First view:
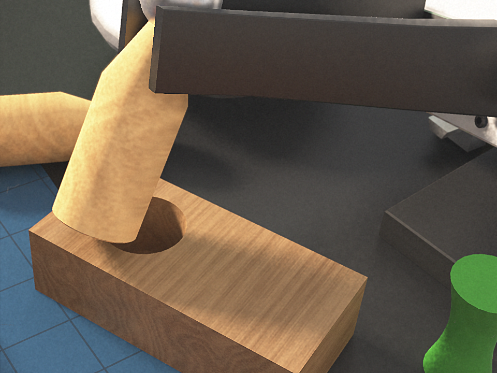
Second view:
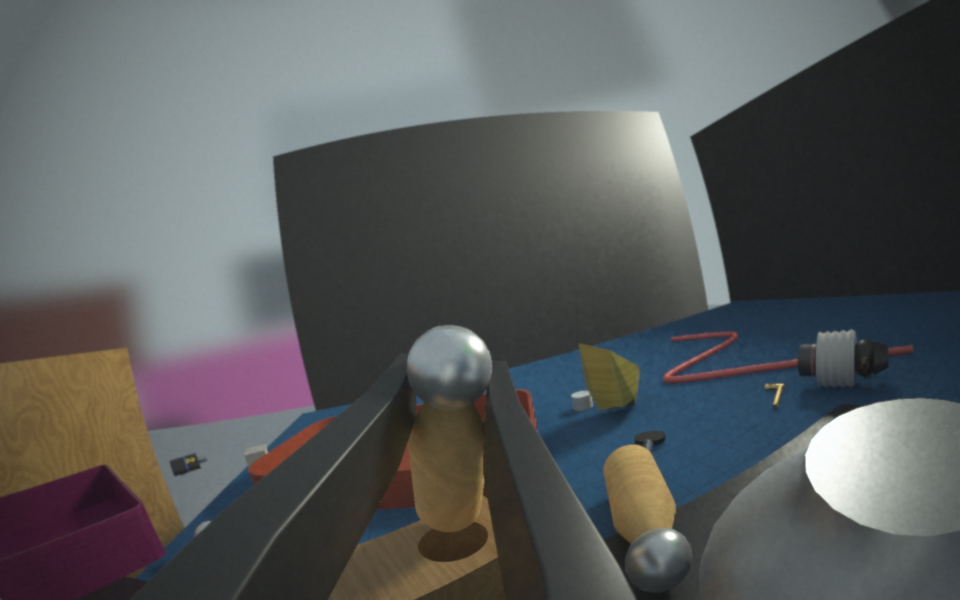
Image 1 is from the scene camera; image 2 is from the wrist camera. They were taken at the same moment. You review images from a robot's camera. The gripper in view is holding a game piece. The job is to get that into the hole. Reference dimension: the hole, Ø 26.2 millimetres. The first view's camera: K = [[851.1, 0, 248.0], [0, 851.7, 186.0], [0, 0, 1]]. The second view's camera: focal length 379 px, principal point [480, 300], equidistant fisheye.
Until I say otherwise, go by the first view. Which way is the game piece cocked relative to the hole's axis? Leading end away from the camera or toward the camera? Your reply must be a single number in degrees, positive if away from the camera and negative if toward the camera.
-24

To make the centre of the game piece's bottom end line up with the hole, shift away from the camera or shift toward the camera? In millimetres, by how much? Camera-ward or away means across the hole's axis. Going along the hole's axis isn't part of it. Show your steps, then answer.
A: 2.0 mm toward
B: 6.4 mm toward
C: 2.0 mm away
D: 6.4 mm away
The first view: leading end at [94, 223], hole at [144, 223]
The second view: leading end at [448, 504], hole at [452, 540]
Let g be the gap along the axis, d the offset away from the first view's camera, and s the offset to the right in the first view
s ≈ -14.7 mm
In the first view it looks 0.1 mm out along the axis: 0.73 g + 0.68 d + 0.03 s = 0.1
In the second view it looks 14.5 mm out along the axis: 0.82 g - 0.3 d - 0.48 s = 14.5
Solving: g = 6.7 mm, d = -6.4 mm
So: D

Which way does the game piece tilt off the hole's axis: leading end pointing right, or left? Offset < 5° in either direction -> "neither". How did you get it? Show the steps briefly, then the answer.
Leading end at [94, 223]
50 mm back along its center line: [154, 64]
If it were straight, that would be at [87, 80]
The difference has a component of 67.5 px right
At about 3.77 px/mm, that's 67.5 / 3.77 = 17.9 mm
Its top leans asin(17.9 / 50) = 21° that way, so its leading end points left
So: left

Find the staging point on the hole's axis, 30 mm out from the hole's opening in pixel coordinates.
[144, 146]

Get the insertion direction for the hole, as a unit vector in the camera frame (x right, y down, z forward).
[-0.08, 0.76, 0.64]

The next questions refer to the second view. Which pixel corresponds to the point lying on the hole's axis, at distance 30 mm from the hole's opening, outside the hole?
[432, 471]

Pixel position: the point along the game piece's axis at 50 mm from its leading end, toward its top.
[448, 420]

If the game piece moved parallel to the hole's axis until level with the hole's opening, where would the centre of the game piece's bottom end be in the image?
[452, 517]

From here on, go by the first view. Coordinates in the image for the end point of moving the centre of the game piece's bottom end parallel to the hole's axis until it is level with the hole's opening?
[95, 239]
